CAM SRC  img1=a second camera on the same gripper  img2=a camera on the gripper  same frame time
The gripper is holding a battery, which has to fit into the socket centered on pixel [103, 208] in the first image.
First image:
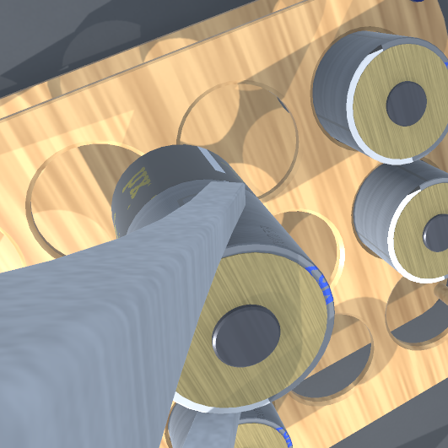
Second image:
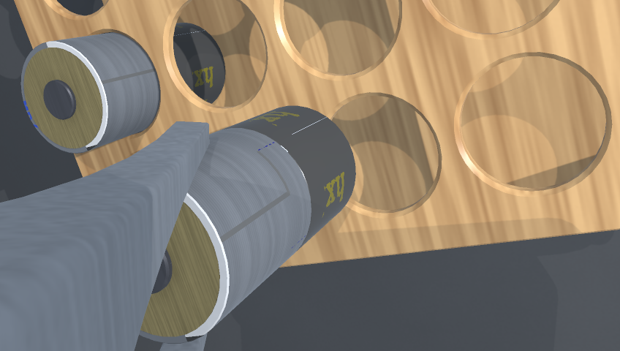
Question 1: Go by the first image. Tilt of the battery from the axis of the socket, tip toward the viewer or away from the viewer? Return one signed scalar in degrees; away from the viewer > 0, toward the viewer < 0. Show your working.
Tip at (180, 207)
50 mm back along its center line: (245, 333)
If it were straight, that would be at (246, 321)
The difference has a component of 11.2 px away from the viewer
At about 6.45 px/mm, that's 11.2 / 6.45 = 1.7 mm
Its rear end leans asin(1.7 / 50) = 2° that way, so its tip points toward the viewer
Final answer: -2
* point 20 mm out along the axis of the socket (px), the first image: (110, 242)
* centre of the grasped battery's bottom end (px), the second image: (298, 166)
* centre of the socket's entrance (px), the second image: (376, 157)
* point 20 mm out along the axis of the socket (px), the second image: (342, 187)
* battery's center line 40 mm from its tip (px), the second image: (188, 234)
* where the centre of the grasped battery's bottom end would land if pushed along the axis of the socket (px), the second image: (315, 154)
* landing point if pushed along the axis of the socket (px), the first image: (173, 194)
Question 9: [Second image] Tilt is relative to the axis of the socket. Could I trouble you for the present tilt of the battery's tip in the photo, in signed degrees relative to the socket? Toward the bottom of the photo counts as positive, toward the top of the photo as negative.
+2°
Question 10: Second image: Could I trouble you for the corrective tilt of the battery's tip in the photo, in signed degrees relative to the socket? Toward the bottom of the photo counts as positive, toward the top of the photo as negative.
-2°
